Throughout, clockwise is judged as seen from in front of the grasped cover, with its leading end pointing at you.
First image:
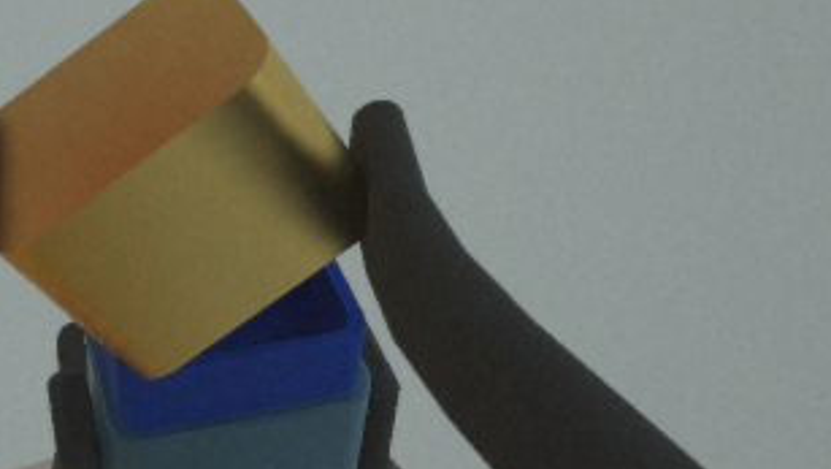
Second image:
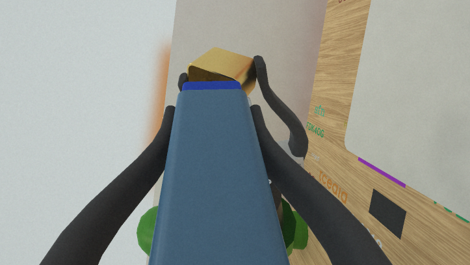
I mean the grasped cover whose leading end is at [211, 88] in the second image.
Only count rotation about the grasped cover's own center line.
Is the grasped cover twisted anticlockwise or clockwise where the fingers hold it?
clockwise
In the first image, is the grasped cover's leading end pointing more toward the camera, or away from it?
away
